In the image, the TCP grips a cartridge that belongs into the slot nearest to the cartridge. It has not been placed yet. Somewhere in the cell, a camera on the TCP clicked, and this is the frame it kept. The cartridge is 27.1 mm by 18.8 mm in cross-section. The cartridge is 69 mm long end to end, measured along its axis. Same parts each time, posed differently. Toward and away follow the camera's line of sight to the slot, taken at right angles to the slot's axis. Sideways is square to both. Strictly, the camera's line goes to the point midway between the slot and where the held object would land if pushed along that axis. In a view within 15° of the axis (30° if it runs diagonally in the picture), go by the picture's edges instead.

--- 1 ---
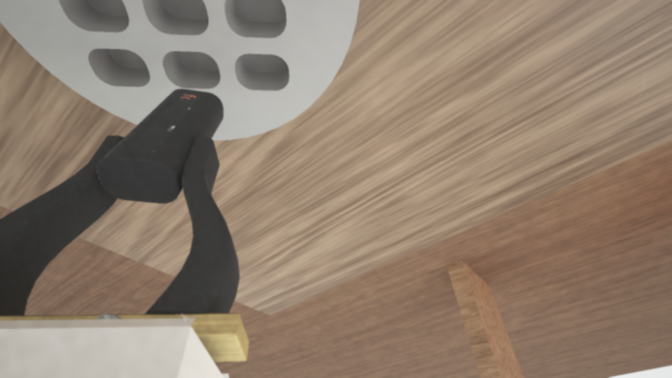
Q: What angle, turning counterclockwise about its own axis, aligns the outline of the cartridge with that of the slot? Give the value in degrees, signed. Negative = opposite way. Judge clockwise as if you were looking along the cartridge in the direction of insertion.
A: 6.3
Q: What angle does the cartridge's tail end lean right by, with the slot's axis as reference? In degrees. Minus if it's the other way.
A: -6.5
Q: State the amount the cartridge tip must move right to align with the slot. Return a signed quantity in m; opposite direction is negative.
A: -0.0101
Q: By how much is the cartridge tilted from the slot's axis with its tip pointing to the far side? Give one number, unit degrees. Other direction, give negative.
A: 8.7
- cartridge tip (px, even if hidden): [197, 107]
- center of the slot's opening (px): [192, 70]

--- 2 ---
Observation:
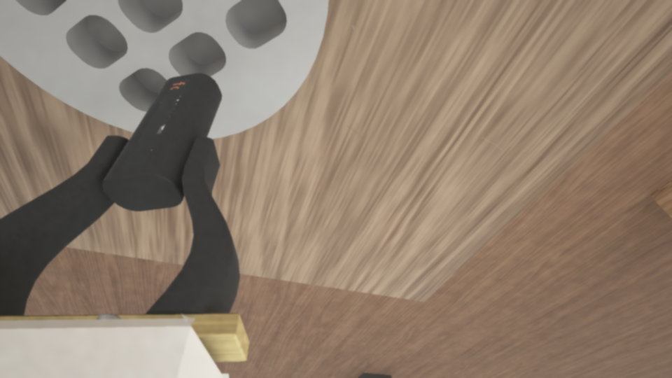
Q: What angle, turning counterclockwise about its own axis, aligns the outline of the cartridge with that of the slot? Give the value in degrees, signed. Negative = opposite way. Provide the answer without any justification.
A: 18.8
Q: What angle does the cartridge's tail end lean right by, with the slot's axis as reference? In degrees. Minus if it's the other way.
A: 1.3
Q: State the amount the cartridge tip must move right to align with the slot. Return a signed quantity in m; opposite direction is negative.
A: -0.0063
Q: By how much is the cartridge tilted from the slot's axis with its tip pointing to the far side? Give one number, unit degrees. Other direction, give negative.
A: -2.2
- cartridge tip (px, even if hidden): [194, 91]
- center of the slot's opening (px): [197, 58]

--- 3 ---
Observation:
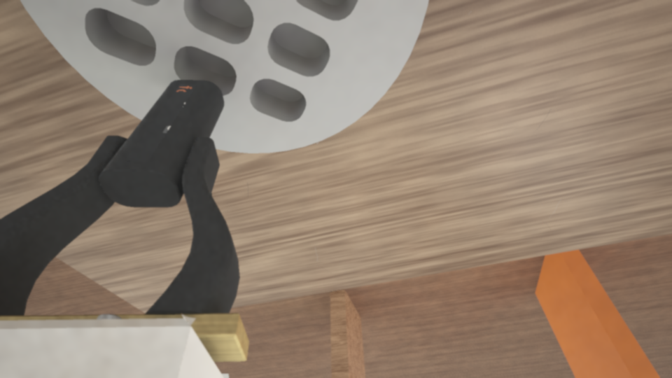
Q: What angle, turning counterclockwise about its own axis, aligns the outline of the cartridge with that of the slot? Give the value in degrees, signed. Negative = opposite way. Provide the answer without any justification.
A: -25.0
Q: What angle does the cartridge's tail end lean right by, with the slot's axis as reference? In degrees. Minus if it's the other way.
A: -2.1
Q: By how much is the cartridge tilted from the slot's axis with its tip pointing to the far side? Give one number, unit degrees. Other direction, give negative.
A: 0.9
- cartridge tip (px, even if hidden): [196, 97]
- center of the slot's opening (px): [205, 72]

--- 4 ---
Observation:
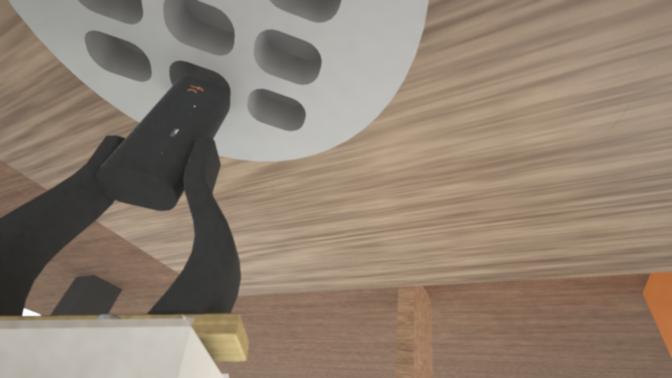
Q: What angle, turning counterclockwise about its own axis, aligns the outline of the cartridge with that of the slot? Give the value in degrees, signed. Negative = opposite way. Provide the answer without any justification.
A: -1.9
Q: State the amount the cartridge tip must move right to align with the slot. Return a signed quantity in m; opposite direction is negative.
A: -0.0042
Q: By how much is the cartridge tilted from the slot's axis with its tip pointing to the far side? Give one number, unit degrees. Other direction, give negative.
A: 8.0
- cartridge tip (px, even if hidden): [203, 96]
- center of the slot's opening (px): [200, 85]

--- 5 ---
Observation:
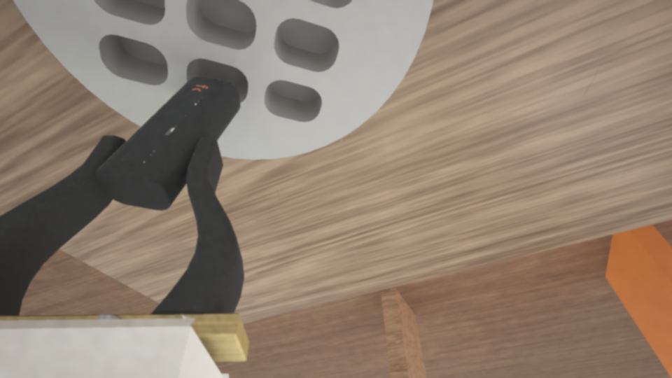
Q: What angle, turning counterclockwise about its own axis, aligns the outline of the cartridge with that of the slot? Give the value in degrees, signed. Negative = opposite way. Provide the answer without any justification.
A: -14.1
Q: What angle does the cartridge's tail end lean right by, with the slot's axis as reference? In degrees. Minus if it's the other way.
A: -9.4
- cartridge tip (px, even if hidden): [214, 95]
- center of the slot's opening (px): [217, 82]
